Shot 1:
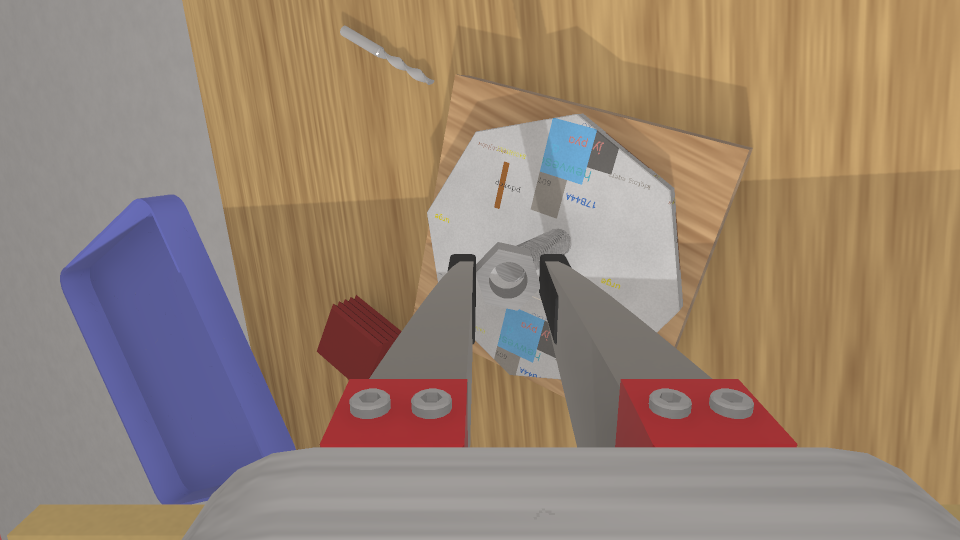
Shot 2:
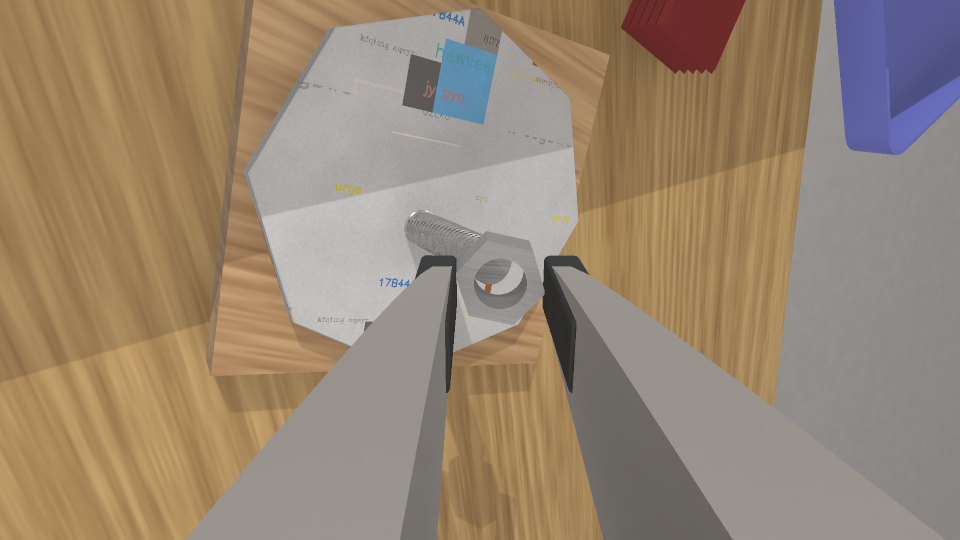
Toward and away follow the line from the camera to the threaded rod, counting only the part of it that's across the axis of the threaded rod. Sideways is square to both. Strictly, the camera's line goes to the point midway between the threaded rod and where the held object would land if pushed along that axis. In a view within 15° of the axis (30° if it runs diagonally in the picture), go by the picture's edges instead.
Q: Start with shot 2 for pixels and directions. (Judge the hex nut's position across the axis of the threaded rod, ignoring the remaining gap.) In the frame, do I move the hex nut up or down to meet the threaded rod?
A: up
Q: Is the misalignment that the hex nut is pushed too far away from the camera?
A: No
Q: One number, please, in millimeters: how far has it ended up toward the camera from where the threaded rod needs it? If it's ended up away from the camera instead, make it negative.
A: +1.8 mm
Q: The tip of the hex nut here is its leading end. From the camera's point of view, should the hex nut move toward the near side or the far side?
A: Toward the far side.
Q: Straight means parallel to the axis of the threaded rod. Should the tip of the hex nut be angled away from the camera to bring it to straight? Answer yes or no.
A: no
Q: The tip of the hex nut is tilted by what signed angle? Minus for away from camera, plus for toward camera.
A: -27°
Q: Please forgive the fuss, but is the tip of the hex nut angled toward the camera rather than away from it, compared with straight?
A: No
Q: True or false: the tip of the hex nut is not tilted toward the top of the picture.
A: False
